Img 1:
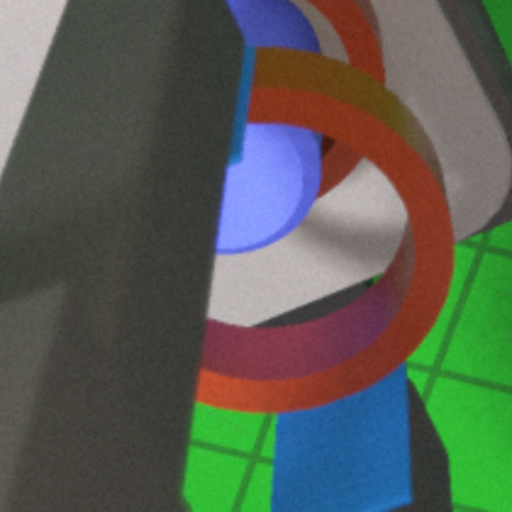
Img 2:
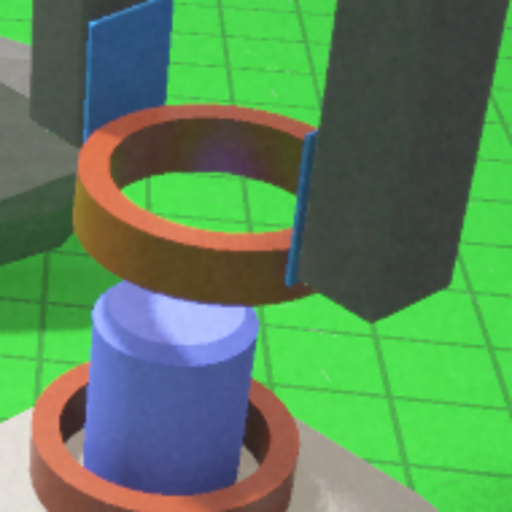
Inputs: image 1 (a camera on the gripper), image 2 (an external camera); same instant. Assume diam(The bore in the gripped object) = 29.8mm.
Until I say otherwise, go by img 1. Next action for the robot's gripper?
Swing the gripped object's rear end 2 degrees to the left, pivoting on its leading end. Move the gripped object 5 mm to the left and 3 mm further from the camera. Then push it straight on.

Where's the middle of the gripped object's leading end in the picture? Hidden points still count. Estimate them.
(264, 207)

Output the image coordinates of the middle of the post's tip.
(220, 178)

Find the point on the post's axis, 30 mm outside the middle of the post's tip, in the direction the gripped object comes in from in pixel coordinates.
(201, 346)

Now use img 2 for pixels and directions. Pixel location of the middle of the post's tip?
(176, 306)

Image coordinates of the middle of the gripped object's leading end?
(214, 228)

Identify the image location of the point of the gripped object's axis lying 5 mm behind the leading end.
(219, 196)

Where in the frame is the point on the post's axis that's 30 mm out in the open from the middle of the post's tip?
(197, 110)

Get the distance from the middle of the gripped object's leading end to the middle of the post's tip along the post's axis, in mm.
10

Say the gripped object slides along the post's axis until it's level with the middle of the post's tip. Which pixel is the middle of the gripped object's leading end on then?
(206, 290)

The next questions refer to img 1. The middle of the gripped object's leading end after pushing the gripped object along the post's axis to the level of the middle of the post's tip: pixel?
(267, 156)

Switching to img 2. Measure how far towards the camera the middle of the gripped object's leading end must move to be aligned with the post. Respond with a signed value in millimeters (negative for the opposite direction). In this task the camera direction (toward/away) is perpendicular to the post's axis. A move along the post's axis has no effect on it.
5
